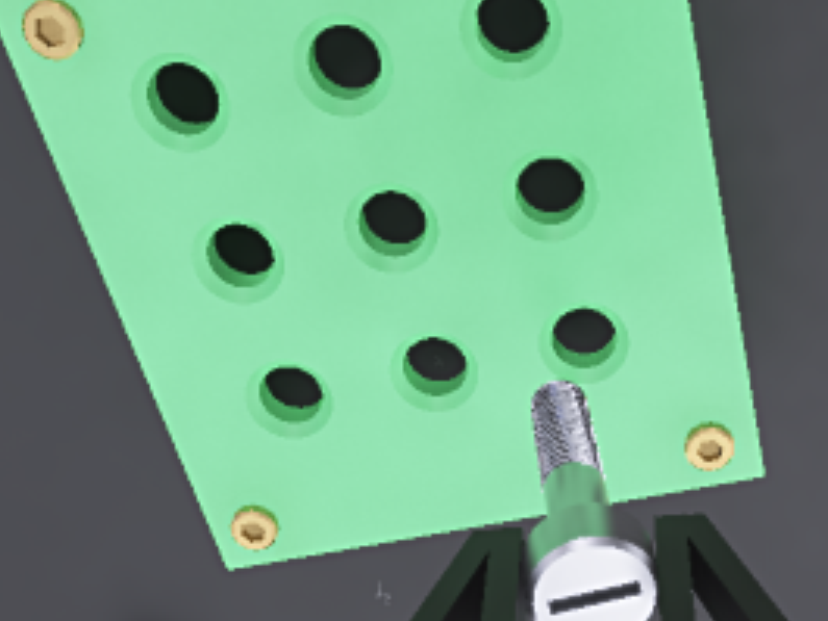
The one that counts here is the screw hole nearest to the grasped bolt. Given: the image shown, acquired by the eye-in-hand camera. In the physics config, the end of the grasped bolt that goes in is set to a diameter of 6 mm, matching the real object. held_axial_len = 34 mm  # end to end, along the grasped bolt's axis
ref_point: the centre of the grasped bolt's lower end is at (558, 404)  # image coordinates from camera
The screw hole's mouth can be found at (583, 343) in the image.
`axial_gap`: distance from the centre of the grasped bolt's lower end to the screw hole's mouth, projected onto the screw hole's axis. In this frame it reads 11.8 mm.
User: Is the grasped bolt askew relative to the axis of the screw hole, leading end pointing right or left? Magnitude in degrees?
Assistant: left, 6°
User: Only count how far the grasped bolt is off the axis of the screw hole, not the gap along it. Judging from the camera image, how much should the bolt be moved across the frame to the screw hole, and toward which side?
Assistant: 2 mm toward the right
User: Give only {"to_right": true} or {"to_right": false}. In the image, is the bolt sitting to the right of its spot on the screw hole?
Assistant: {"to_right": false}
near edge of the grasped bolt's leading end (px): (559, 378)
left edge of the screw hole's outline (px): (550, 342)
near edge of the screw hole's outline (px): (585, 313)
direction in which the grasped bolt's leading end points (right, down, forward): [-0.08, -0.58, 0.81]
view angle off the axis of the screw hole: 26°
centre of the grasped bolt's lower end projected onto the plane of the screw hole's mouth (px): (561, 352)
